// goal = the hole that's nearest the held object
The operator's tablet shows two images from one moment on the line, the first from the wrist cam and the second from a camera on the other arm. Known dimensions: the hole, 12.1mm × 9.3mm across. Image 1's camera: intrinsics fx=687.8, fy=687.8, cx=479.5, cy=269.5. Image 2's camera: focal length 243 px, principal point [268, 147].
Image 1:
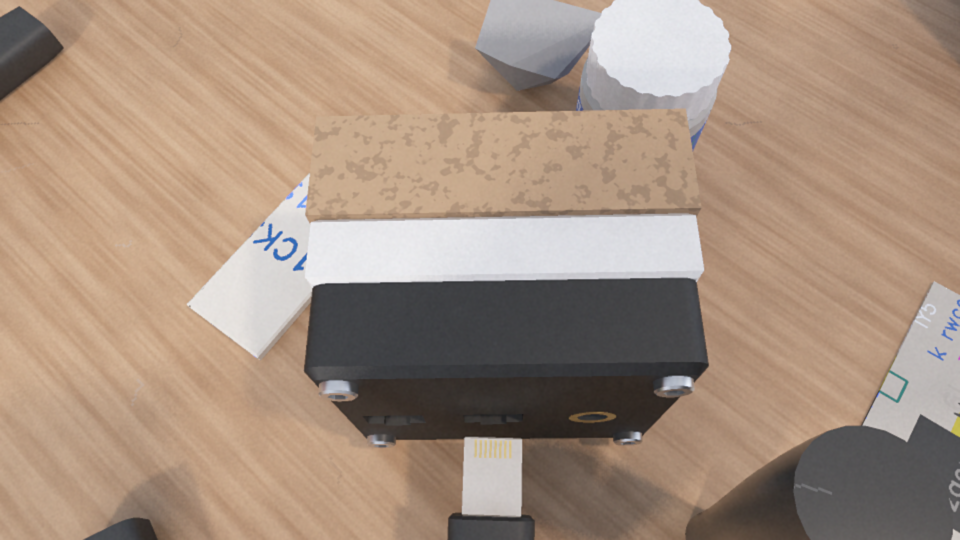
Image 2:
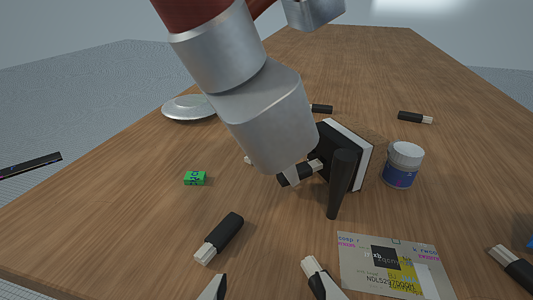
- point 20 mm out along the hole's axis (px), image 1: [494, 522]
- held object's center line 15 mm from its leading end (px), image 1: [491, 515]
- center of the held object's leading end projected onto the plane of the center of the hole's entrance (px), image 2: [322, 162]
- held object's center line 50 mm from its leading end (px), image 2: [281, 179]
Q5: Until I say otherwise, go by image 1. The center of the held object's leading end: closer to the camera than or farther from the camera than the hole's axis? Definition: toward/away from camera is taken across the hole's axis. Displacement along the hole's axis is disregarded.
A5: farther
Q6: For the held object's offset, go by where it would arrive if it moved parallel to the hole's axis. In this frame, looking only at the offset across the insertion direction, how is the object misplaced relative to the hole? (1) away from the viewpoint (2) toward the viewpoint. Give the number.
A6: 1
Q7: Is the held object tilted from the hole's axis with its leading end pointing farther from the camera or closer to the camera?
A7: closer
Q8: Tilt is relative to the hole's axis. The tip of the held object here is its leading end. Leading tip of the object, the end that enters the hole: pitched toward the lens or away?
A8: Toward the lens
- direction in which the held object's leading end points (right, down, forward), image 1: [0.03, -0.96, 0.27]
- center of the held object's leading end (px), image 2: [320, 163]
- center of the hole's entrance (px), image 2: [323, 160]
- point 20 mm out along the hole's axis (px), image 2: [308, 164]
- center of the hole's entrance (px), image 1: [493, 418]
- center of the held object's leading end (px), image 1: [493, 438]
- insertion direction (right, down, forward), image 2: [0.90, -0.23, 0.37]
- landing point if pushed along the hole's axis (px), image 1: [492, 421]
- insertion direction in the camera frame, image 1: [-0.01, -0.91, 0.41]
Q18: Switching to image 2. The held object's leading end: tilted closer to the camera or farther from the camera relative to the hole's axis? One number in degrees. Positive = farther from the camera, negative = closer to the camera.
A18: -7
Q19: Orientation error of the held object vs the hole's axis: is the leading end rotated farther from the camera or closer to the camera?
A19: closer
